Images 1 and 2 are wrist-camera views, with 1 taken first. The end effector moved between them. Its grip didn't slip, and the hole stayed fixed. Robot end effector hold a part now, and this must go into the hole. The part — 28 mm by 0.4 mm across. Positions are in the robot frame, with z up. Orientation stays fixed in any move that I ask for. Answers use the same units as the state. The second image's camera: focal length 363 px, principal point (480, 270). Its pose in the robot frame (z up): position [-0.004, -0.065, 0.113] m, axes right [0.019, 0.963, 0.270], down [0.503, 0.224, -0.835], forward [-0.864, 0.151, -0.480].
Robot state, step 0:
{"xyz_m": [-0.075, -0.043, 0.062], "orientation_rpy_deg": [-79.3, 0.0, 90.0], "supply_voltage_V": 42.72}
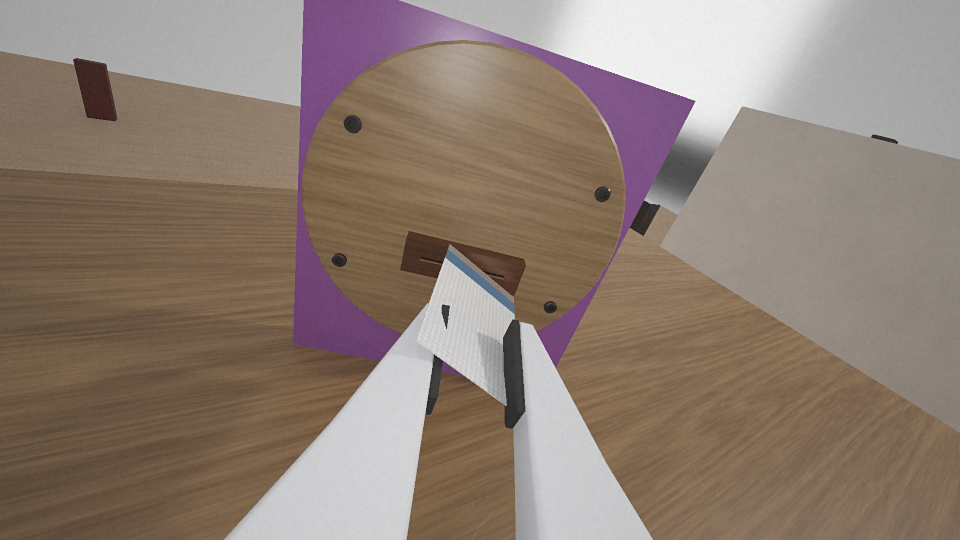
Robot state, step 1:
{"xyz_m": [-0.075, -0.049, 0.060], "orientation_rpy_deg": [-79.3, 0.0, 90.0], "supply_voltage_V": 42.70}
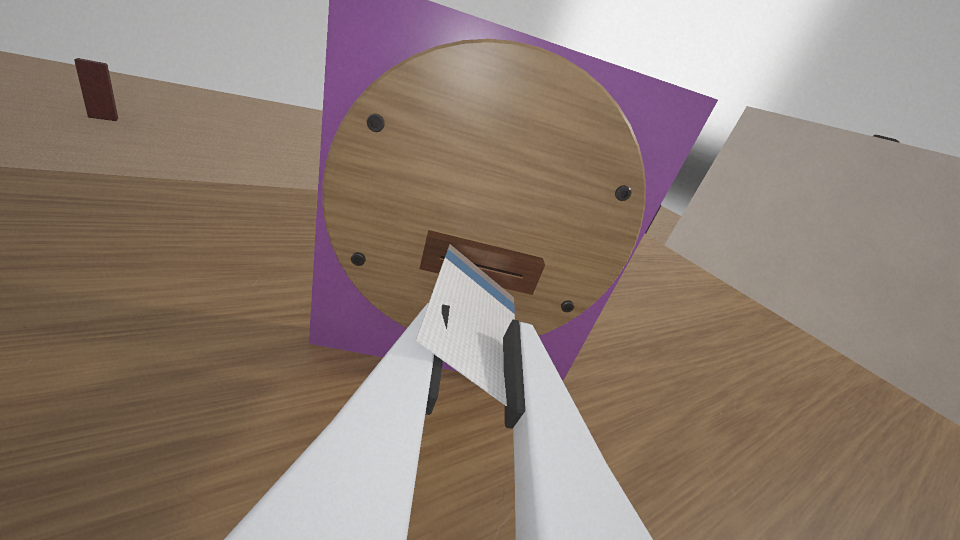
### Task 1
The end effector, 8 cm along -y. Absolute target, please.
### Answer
[-0.075, -0.129, 0.060]

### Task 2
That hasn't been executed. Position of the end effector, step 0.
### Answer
[-0.075, -0.043, 0.062]
